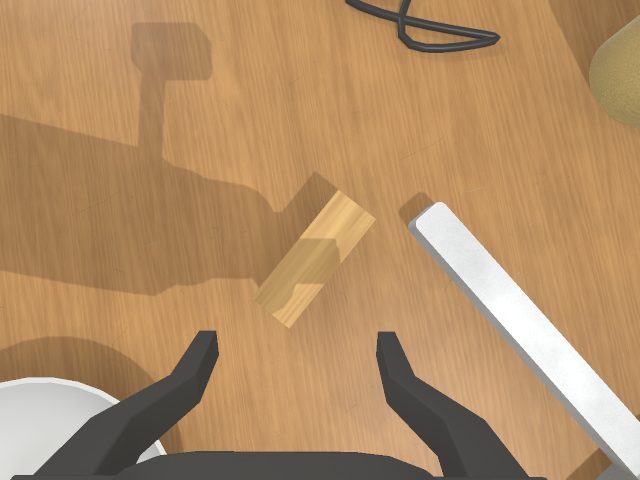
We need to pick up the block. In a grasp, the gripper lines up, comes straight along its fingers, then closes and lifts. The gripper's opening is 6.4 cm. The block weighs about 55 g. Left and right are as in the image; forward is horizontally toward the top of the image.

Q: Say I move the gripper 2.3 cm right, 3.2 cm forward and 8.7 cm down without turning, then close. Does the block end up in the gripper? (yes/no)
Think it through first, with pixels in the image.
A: Open fingertips: [292, 264] and [390, 264]
Their height above the table: 1.4 cm
Way in: a finger hits the block at [287, 296].
Answer: no

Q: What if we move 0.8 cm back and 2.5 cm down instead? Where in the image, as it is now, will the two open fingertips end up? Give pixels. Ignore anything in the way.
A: [232, 349] and [368, 350]

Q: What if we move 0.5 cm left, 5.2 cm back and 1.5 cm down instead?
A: [213, 458] and [360, 459]

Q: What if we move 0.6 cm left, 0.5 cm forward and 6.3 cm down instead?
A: [237, 310] and [348, 311]

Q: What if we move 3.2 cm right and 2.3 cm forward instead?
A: [297, 285] and [455, 286]

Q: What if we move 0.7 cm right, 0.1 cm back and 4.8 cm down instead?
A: [256, 325] and [375, 325]

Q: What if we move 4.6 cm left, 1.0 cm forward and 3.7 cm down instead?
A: [148, 307] and [274, 308]

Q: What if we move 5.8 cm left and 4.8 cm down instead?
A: [135, 323] and [254, 324]
